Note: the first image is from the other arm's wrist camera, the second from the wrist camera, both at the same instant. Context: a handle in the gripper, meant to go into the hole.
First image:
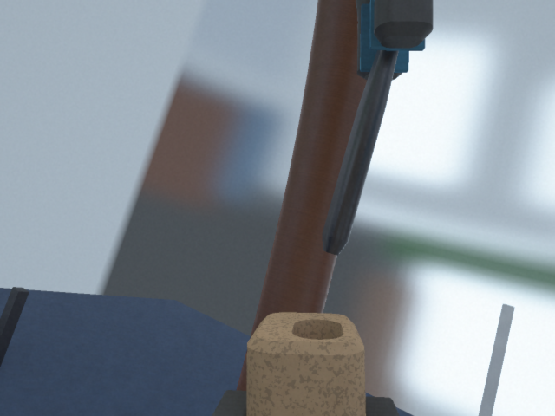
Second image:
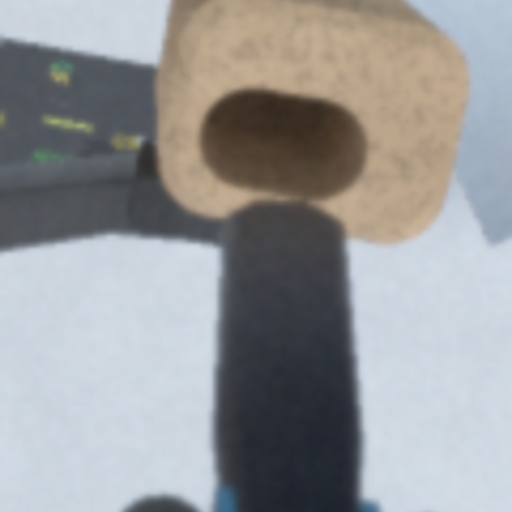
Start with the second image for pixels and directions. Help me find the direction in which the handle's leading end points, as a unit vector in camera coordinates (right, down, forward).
[0.03, -0.45, 0.89]
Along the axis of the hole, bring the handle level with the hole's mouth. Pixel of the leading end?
(270, 170)
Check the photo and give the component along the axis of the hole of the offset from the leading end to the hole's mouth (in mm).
19.2 mm
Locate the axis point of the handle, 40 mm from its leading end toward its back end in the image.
(288, 455)
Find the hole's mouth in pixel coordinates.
(283, 144)
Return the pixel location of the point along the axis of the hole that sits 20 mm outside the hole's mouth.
(299, 186)
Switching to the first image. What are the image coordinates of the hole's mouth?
(317, 328)
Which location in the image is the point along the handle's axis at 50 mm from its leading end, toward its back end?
(382, 67)
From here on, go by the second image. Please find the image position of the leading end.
(283, 213)
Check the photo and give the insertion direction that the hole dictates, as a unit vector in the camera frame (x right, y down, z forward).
[-0.04, -0.19, 0.98]
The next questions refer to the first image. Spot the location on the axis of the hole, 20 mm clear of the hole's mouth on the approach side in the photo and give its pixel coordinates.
(316, 249)
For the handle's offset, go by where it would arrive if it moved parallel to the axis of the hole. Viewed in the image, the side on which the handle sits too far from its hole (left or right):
Right
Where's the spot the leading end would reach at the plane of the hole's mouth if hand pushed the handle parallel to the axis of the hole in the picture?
(331, 329)
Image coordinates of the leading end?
(330, 252)
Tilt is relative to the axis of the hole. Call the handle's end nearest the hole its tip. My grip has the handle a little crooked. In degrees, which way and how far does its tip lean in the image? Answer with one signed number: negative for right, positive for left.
16°
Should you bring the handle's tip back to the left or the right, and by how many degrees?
The right, 16°
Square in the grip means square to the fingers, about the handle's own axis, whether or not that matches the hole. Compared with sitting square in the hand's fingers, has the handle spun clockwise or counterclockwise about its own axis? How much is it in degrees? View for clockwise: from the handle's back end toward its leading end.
counterclockwise, 3 degrees
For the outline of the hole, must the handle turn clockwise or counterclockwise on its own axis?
clockwise
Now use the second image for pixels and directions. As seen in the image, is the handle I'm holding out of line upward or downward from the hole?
downward
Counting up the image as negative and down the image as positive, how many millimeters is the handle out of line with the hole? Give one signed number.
+3.2 mm
